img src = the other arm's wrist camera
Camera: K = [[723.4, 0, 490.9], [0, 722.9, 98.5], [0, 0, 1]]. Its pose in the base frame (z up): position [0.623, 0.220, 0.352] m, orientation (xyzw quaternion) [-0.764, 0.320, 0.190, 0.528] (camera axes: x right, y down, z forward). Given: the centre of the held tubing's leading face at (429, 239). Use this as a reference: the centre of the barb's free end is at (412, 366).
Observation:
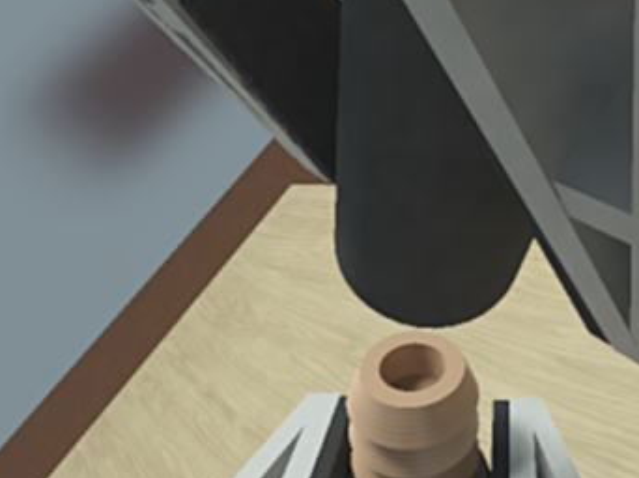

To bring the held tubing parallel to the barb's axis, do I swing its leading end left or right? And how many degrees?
right, 7°
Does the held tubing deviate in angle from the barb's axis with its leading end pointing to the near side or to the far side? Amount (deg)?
far side, 28°
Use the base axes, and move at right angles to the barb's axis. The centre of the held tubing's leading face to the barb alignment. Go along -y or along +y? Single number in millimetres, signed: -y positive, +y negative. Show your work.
Move right ≈ -2.4 mm, along [0.75, -0.18, -0.64]
Move to the far side ≈ 2.8 mm, along [0.23, 0.97, 0.00]
y: -2.4 × -0.18 + 2.8 × 0.97 = 3.1 mm
Answer: -3.1
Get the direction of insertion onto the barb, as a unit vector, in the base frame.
[-0.62, 0.14, -0.77]
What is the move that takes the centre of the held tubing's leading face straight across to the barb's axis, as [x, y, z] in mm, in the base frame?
[-1.2, 3.2, 1.5]
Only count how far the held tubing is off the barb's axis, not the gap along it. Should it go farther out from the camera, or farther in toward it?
Farther out from the camera, 2.8 mm.
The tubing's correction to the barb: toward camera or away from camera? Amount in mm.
Away from camera, 2.8 mm.
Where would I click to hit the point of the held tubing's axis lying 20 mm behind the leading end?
(458, 119)
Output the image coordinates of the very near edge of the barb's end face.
(413, 407)
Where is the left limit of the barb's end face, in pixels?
(359, 370)
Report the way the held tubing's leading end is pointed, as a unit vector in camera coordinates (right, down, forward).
[-0.18, 0.64, 0.75]
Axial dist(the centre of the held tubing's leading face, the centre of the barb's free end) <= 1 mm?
no
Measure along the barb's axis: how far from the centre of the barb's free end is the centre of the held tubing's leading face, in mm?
19.3 mm
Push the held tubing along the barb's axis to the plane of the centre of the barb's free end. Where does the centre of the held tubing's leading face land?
(434, 382)
